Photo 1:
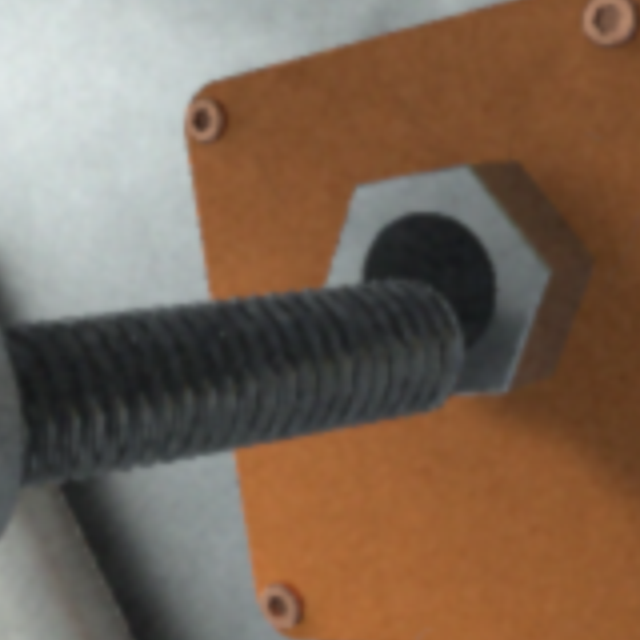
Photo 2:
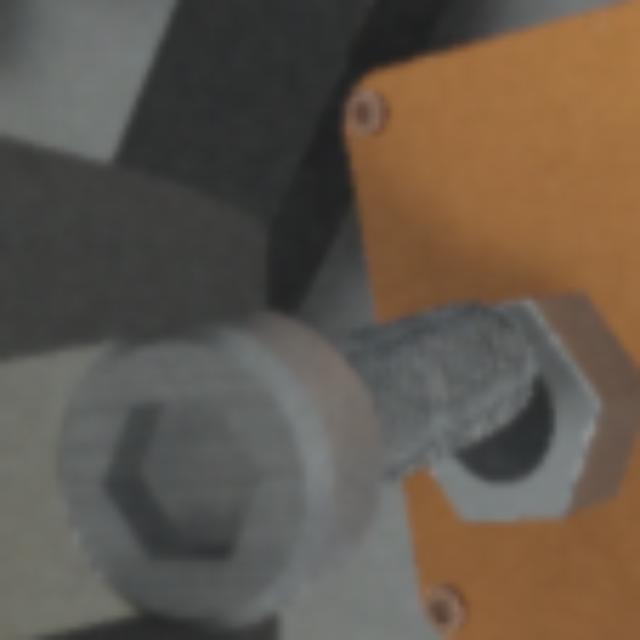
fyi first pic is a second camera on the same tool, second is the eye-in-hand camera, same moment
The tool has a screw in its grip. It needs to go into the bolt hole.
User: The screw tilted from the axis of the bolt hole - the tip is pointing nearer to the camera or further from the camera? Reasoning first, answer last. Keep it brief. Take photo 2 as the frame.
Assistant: If it were straight, the screw would be seen about 36° from end-on
It's seen about 21° from end-on
Its back end leans 36 - 21 = 15° nearer to the camera, so its tip points further from the camera
Final answer: Further

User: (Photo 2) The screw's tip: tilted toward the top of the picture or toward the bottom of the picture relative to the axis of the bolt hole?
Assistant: Up

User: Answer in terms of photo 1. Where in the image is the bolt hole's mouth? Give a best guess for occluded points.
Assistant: x=426, y=285

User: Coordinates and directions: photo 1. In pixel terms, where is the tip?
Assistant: x=415, y=344

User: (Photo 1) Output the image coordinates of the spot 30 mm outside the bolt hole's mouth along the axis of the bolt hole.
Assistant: x=281, y=315

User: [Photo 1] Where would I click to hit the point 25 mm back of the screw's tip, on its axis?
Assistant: x=244, y=371

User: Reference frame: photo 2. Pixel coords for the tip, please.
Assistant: x=475, y=364

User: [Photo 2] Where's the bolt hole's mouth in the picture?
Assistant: x=494, y=414

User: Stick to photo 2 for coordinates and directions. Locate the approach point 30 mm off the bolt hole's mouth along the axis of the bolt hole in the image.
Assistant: x=335, y=456

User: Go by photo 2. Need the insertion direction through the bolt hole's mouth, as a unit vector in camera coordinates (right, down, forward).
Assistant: [0.60, -0.07, 0.80]

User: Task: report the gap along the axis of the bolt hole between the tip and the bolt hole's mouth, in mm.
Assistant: 3.4

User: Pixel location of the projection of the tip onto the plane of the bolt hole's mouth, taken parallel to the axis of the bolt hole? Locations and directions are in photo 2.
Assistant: x=491, y=361

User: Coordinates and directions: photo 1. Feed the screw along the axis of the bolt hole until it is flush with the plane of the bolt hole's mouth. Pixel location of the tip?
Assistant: x=429, y=341

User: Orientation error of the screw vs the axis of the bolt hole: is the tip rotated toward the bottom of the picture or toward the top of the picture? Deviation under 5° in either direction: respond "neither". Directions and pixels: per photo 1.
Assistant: neither

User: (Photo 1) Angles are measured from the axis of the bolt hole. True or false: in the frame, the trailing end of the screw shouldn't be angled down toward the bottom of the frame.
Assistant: False
